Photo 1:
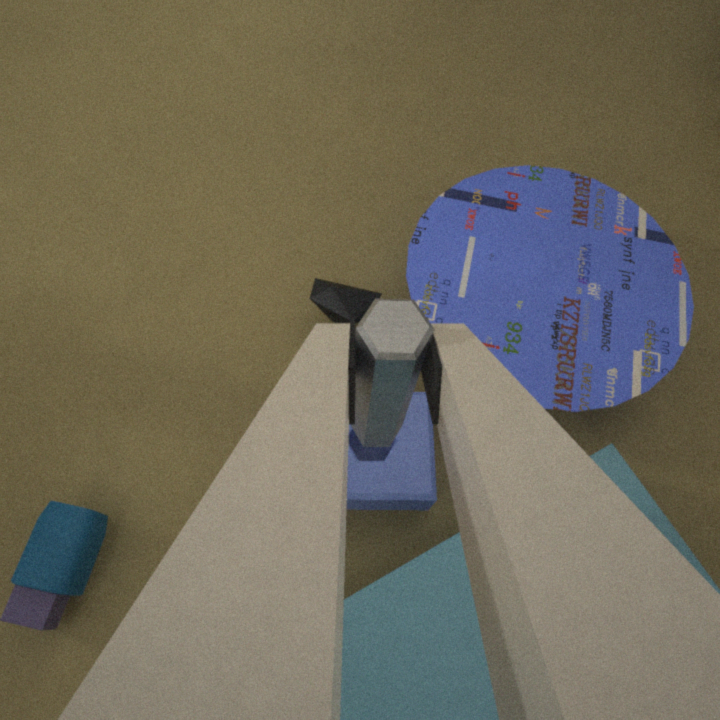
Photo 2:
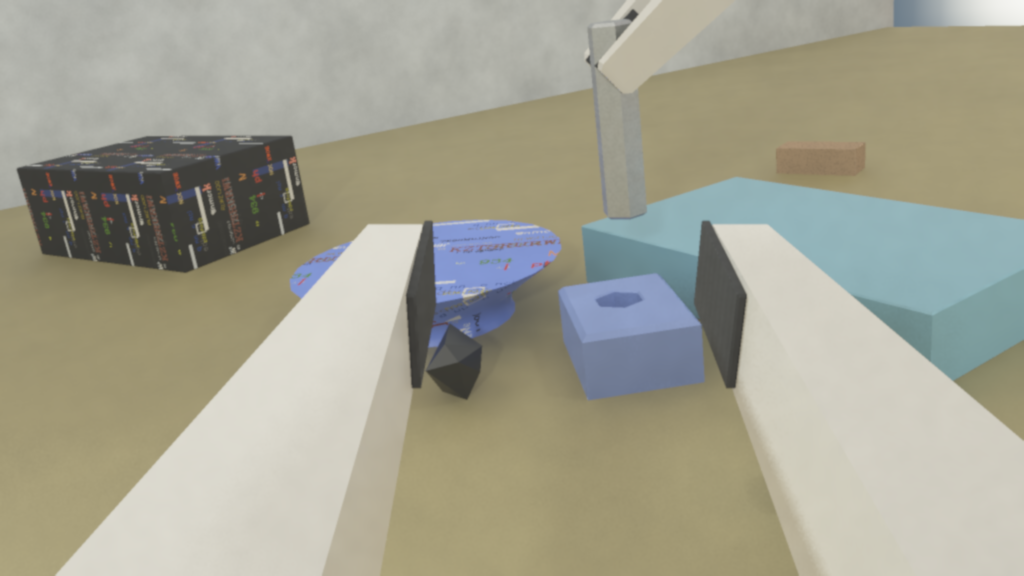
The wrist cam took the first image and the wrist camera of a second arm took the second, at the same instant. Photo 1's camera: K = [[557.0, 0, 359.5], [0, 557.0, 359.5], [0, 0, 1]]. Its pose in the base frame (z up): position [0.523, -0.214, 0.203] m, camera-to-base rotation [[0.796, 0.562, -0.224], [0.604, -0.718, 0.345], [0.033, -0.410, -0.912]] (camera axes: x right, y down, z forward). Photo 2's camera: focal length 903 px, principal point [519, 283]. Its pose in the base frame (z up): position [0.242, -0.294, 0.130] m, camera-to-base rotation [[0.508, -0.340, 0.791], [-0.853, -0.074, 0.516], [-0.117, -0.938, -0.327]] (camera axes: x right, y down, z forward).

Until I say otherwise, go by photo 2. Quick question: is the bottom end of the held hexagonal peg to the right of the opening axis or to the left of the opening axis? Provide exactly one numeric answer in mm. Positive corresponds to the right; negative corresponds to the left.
4
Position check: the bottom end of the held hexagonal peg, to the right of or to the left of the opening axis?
Right
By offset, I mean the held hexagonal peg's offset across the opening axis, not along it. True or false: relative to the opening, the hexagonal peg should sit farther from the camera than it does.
False
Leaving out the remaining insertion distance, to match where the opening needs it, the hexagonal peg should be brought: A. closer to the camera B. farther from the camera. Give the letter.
A
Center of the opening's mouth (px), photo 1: [371, 438]
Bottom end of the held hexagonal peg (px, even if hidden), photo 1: [376, 426]
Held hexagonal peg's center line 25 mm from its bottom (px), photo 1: [382, 395]
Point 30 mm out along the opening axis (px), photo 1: [376, 409]
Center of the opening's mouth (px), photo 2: [619, 298]
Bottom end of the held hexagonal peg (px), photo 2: [625, 214]
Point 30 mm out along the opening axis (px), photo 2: [611, 212]
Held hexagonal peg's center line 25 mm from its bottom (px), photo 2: [619, 139]
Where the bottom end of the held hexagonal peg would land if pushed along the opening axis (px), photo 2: [632, 296]
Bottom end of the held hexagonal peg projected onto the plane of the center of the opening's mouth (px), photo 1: [371, 452]
